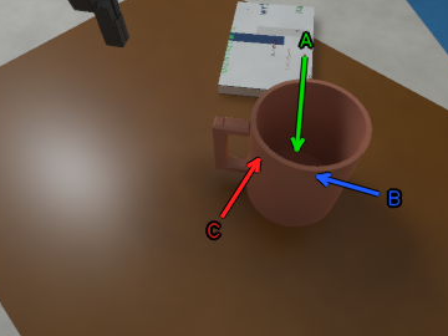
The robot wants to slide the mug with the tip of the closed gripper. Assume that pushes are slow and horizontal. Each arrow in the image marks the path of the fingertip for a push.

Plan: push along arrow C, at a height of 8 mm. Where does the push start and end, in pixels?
From [222, 216] to [258, 159]

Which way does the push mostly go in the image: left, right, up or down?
up

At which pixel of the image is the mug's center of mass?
[290, 161]

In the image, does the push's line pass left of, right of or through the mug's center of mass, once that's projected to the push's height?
Left of it

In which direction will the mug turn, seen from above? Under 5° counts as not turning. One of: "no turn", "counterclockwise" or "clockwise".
clockwise
